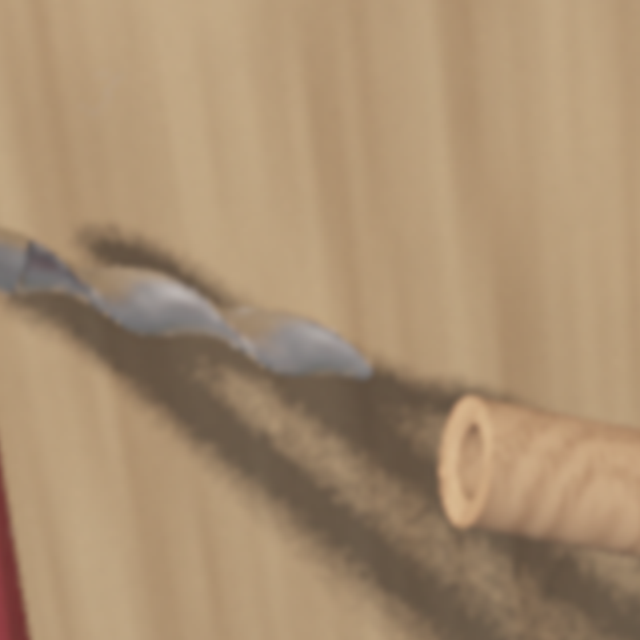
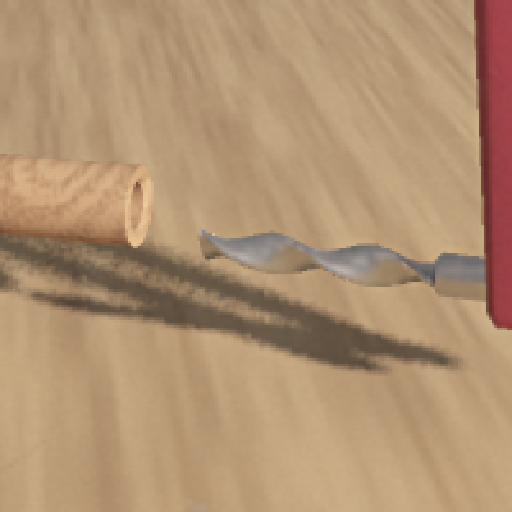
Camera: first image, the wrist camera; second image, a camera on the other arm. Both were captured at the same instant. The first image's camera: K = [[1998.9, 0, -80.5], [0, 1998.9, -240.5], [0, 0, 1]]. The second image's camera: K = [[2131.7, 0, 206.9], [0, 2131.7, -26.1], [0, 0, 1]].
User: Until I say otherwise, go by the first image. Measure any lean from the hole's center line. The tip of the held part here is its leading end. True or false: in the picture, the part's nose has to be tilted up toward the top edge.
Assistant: True
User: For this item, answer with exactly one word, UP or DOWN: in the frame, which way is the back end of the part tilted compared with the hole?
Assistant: UP
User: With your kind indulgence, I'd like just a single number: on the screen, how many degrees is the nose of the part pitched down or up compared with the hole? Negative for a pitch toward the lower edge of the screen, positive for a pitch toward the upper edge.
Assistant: -5.0°
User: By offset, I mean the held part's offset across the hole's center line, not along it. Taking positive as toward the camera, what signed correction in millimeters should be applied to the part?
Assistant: -1.9 mm
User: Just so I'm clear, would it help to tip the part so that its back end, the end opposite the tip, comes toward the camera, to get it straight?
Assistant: No
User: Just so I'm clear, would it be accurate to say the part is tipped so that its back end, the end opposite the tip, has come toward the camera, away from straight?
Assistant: Yes
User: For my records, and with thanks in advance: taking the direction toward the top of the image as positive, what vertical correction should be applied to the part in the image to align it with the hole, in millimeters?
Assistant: -6.6 mm
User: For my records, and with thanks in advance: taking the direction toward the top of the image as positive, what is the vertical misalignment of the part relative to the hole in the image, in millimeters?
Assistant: +6.6 mm
